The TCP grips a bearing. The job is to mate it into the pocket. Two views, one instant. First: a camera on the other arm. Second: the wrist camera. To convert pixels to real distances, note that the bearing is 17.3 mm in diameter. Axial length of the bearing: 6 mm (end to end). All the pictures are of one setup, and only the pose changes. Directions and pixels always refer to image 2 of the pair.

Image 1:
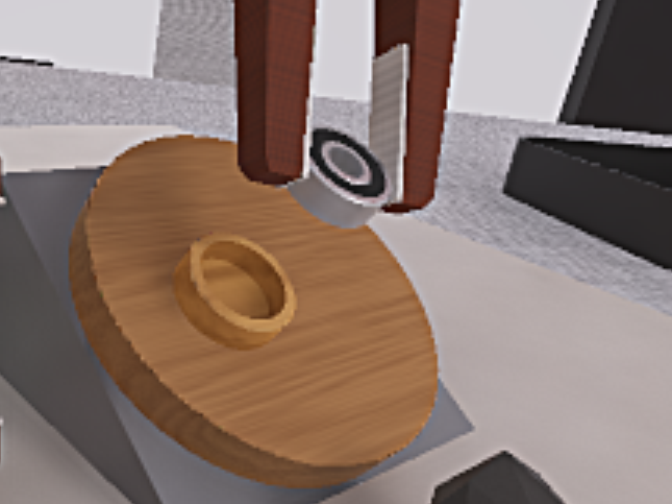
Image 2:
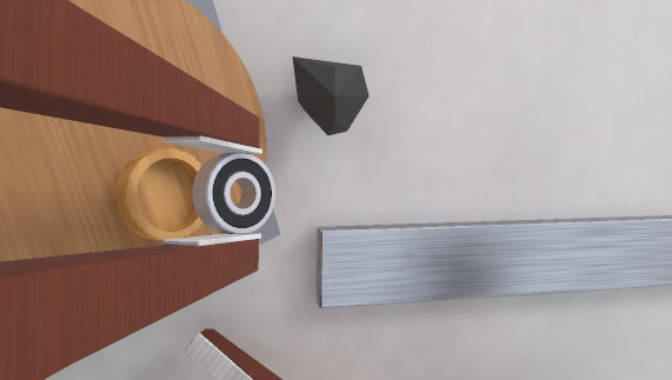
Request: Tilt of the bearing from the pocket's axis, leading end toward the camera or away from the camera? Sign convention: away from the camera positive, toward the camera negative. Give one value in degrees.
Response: 0
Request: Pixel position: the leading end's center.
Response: (228, 193)

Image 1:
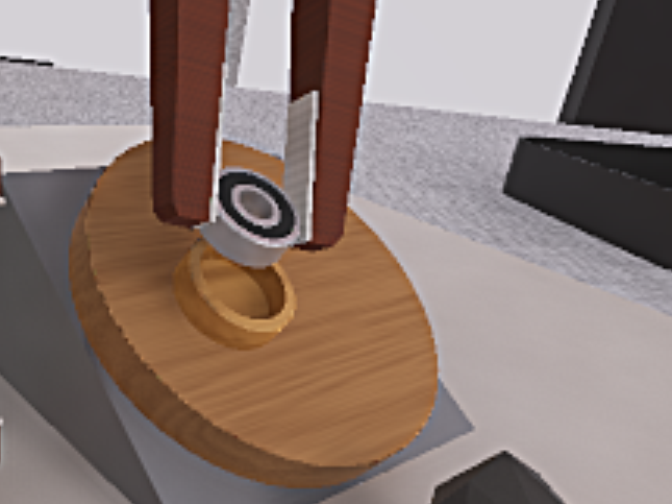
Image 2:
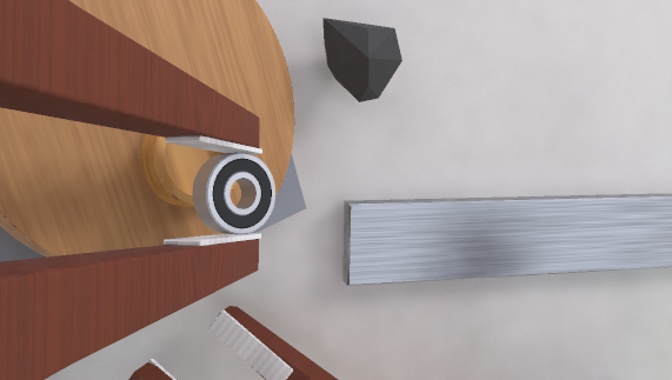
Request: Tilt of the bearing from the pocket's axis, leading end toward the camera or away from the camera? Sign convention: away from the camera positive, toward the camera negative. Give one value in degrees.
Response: 0
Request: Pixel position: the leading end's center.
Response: (228, 193)

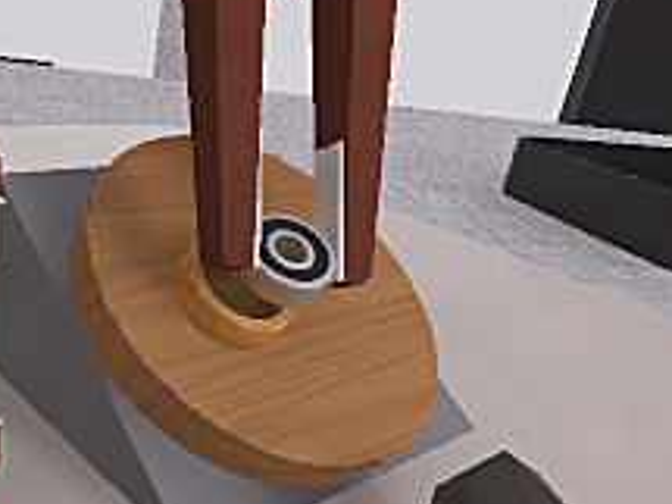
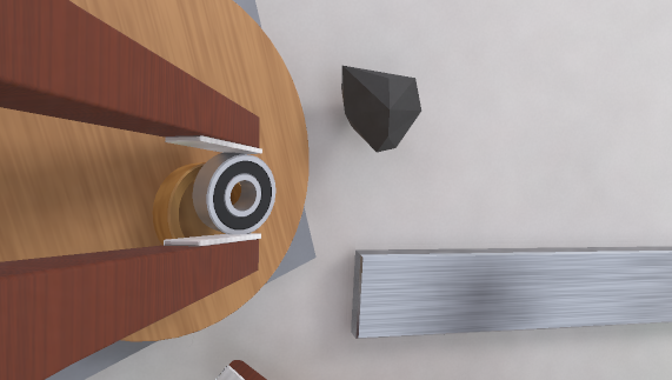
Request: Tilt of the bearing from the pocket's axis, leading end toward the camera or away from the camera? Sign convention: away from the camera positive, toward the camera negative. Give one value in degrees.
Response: 1
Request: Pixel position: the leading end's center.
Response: (228, 191)

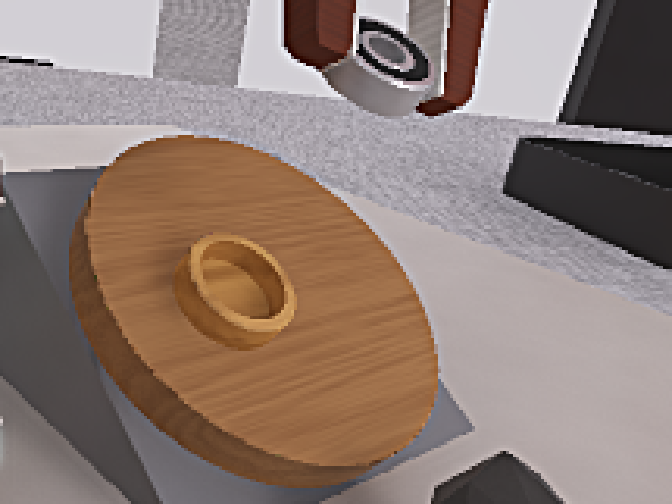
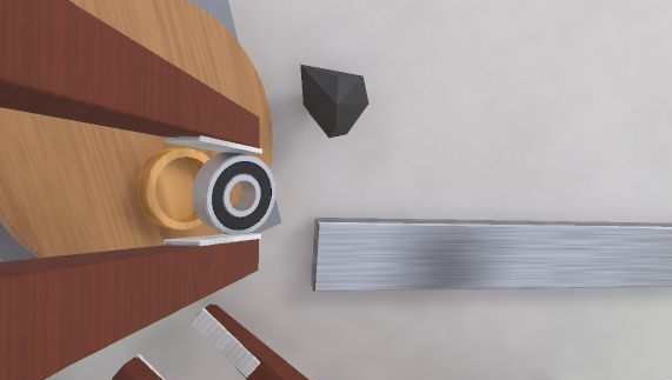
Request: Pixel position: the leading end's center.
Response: (228, 191)

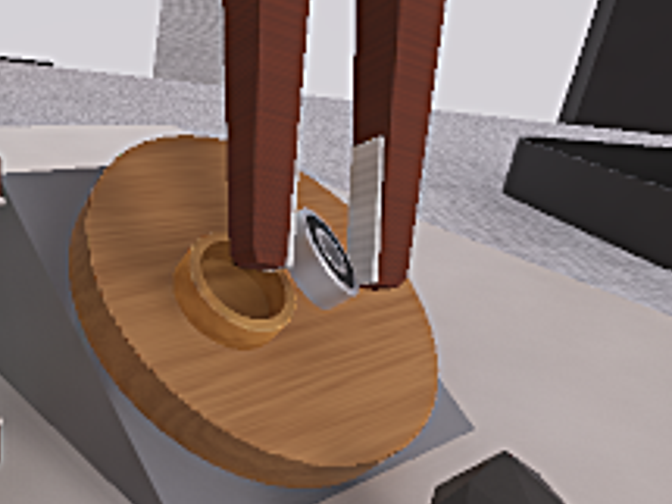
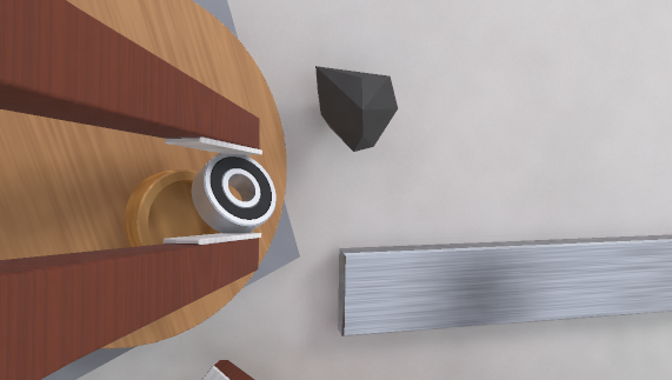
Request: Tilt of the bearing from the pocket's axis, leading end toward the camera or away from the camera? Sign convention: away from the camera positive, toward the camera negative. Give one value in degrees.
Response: 2
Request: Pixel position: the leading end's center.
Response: (228, 198)
